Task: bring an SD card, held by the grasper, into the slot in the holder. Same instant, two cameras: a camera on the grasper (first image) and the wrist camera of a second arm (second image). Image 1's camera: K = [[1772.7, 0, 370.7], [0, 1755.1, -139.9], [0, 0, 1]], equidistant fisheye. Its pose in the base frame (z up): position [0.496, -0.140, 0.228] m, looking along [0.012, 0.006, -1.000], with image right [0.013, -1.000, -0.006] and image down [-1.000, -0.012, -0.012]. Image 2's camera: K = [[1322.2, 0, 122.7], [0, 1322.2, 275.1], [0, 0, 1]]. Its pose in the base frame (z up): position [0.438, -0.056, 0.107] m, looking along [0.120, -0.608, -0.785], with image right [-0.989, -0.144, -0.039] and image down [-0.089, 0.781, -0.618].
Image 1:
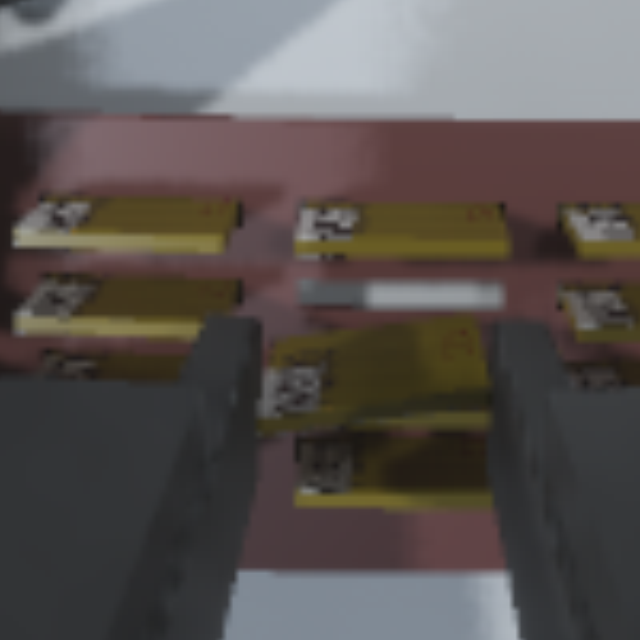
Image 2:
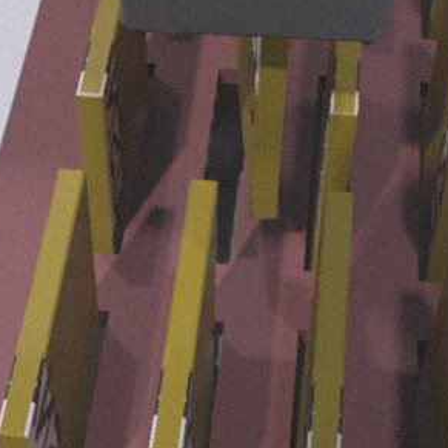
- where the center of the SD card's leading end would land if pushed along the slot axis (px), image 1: (375, 315)

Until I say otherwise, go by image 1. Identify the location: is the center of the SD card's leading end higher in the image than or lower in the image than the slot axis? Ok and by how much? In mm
lower, 3 mm

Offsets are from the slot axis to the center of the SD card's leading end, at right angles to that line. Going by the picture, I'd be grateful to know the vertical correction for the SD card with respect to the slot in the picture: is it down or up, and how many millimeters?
Up, 3 mm
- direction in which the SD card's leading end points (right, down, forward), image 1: [0.01, 0.01, 1.00]

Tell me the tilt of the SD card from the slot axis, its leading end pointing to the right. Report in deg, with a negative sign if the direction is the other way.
0
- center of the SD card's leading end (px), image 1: (375, 334)
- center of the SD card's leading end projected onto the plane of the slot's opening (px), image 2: (249, 185)
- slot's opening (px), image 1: (399, 295)

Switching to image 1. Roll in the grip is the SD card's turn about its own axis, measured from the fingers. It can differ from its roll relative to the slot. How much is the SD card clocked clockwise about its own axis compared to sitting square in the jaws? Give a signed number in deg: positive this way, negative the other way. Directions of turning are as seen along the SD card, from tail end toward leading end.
-9
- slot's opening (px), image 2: (224, 160)

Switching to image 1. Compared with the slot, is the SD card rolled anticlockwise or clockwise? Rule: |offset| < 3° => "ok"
anticlockwise

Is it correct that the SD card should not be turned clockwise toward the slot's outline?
No
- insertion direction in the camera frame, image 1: [0.01, 0.01, 1.00]
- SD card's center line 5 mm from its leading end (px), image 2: (255, 77)
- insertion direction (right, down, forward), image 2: [0.04, 0.62, 0.79]
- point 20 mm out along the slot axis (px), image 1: (401, 336)
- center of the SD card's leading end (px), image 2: (252, 118)
